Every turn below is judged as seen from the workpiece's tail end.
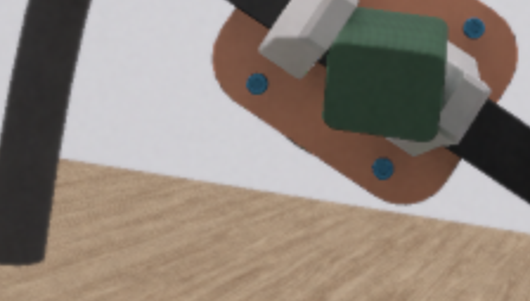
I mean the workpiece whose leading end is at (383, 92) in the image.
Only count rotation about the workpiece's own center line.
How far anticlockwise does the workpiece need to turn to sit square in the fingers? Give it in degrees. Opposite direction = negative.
27
